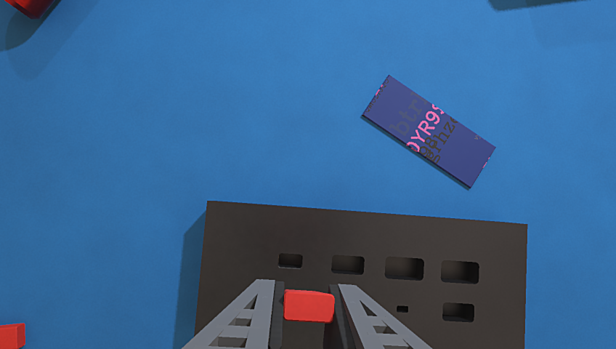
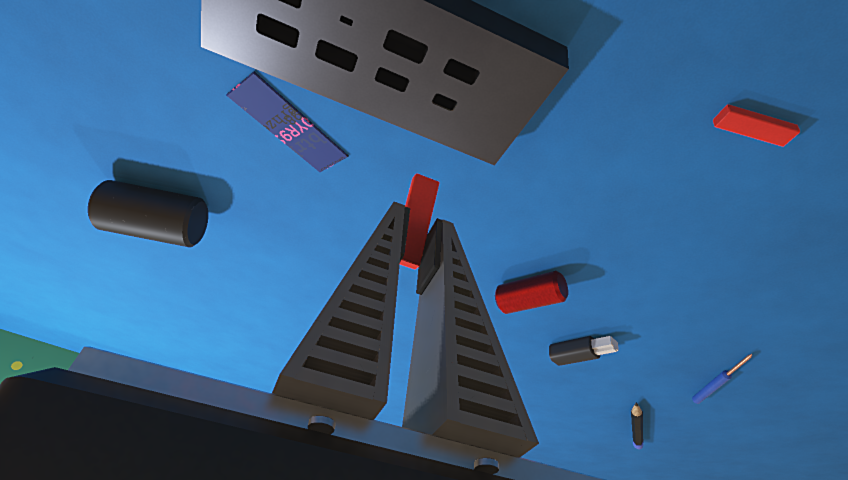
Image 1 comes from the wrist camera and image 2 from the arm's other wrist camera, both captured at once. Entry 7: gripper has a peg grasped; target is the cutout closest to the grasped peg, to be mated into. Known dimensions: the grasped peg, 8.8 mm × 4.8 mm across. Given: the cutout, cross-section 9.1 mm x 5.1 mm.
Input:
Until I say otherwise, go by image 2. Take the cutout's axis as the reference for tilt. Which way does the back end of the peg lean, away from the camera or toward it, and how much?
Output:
Away from the camera, 13 degrees.
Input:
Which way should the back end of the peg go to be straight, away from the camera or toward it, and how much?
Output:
Toward the camera, 13 degrees.
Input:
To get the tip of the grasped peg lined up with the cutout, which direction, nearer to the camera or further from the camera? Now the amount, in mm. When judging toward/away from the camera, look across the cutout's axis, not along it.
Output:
2.6 mm further
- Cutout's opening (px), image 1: (290, 261)
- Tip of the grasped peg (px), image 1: (300, 300)
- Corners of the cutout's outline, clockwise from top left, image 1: (279, 253), (302, 255), (301, 268), (278, 267)
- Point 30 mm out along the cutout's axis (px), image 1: (291, 278)
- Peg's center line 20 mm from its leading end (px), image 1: (305, 304)
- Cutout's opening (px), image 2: (444, 102)
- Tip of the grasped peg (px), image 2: (426, 180)
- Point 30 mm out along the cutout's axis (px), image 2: (435, 155)
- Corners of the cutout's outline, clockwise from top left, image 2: (436, 93), (457, 102), (452, 111), (431, 102)
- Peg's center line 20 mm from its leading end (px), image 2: (412, 232)
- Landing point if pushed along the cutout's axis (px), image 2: (441, 96)
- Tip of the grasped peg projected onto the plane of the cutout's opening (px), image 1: (295, 266)
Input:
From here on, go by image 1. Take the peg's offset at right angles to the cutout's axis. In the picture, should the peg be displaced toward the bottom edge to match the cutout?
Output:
No
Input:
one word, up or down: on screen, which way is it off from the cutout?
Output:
down
